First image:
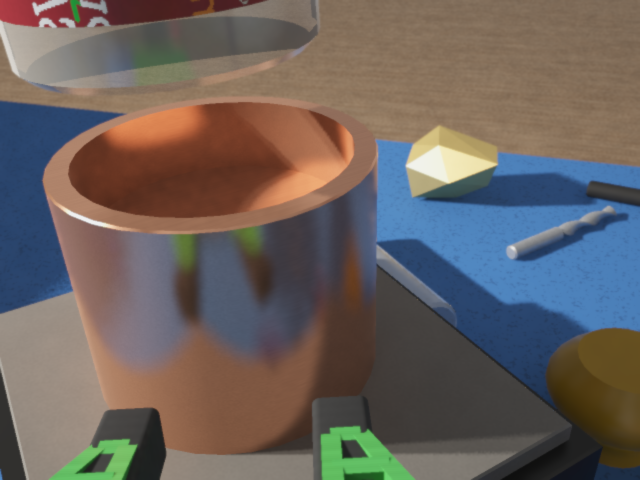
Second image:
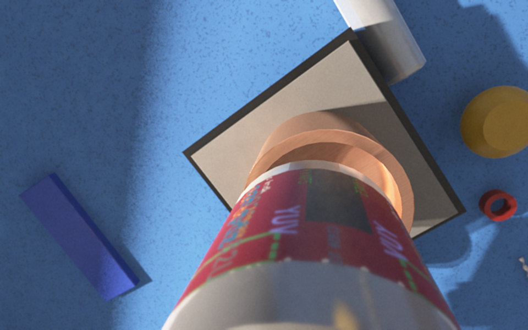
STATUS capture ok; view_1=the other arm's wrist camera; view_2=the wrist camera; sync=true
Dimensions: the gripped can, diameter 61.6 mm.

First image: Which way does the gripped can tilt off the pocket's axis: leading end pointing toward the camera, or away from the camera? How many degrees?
toward, 0.6°
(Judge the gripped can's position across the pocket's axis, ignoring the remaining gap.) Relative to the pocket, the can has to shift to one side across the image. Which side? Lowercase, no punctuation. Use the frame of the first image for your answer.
right
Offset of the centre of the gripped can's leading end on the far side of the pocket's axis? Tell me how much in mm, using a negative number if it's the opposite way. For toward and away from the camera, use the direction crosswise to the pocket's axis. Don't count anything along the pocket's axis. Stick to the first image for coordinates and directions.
1.6
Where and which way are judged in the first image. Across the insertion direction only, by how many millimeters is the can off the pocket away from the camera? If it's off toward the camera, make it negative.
+1.6 mm
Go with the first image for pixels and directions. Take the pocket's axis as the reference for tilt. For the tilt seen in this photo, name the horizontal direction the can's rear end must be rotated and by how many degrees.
Right, 2.4°
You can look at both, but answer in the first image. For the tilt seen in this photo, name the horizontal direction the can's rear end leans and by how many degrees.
Left, 2.4°
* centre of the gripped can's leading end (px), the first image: x=172, y=49
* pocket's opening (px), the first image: x=214, y=149
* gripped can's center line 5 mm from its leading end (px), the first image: x=167, y=24
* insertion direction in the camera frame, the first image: [0.03, 0.86, 0.52]
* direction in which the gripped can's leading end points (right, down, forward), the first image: [0.08, 0.85, 0.51]
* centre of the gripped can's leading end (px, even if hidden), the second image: x=312, y=239
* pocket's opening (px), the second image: x=325, y=214
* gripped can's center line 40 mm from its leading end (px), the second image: x=310, y=317
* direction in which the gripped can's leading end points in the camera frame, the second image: [0.14, -0.28, 0.95]
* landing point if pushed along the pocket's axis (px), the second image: x=310, y=214
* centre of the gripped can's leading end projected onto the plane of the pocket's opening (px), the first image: x=187, y=149
